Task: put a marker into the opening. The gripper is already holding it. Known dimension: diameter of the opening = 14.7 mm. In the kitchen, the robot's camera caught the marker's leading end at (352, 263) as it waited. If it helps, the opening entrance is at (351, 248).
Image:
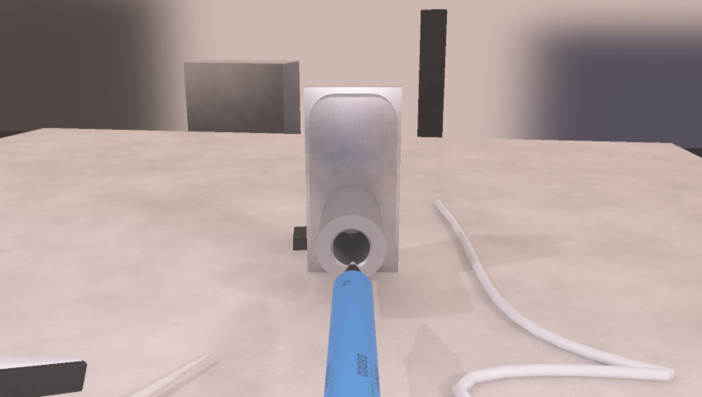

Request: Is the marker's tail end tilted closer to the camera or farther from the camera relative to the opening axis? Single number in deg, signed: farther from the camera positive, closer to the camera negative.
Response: 0
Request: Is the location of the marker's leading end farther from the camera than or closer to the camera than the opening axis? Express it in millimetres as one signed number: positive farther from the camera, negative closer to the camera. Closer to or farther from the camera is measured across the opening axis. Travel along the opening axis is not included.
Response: 3
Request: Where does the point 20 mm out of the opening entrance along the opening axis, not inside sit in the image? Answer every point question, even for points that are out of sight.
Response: (351, 267)
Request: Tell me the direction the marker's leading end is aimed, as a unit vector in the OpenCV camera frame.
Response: [0.00, -0.26, 0.97]
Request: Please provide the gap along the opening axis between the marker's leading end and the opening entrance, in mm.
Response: 8 mm
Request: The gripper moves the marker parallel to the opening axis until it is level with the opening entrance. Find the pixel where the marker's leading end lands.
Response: (352, 256)
